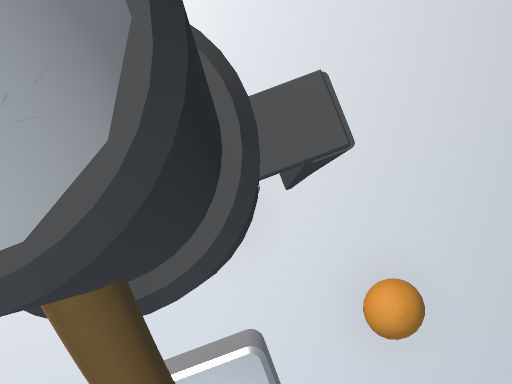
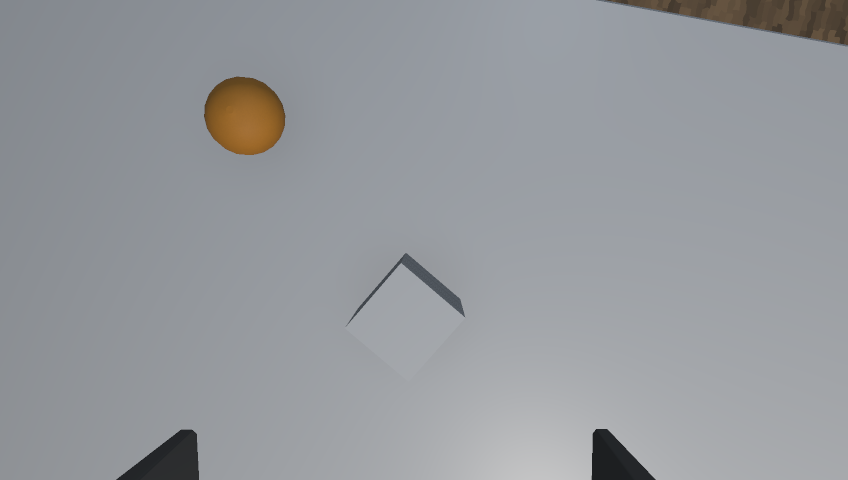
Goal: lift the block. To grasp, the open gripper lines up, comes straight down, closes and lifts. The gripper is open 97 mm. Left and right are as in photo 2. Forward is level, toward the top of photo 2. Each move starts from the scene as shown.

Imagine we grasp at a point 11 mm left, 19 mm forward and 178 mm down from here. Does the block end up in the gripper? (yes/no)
no

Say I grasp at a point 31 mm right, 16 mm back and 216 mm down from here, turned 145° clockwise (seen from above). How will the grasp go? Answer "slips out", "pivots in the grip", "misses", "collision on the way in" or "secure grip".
collision on the way in

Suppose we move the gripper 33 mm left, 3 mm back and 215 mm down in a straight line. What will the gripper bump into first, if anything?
The block
